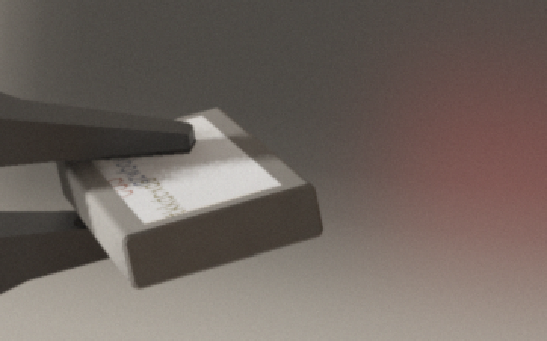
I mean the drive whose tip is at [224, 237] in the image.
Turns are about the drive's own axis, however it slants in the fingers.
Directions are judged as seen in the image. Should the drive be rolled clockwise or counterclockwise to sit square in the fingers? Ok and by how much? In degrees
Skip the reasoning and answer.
clockwise, 4.8°

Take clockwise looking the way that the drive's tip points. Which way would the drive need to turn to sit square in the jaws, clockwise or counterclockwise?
counterclockwise

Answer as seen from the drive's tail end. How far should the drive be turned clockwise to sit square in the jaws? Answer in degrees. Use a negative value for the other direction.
-4.8
